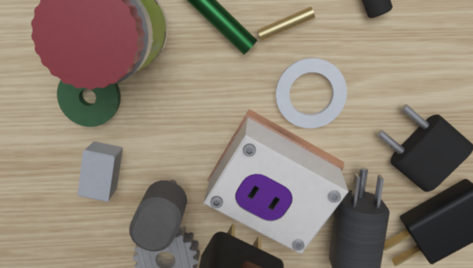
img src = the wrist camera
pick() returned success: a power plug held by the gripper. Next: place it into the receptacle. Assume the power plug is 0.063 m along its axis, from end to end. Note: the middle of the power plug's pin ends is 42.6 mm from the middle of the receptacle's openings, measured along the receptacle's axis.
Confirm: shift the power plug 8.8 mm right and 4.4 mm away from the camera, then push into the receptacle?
Yes. It's already straight, so go ahead.
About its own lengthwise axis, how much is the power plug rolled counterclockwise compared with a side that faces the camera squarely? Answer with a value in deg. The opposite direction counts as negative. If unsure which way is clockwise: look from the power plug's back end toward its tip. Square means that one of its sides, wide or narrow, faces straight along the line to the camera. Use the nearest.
-26
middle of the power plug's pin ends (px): (243, 235)
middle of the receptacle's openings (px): (263, 198)
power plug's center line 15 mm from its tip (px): (242, 255)
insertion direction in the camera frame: [0.06, -0.36, 0.93]
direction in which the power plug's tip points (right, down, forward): [0.04, -0.33, 0.94]
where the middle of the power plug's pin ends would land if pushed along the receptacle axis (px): (247, 189)
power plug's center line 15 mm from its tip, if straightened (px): (241, 256)
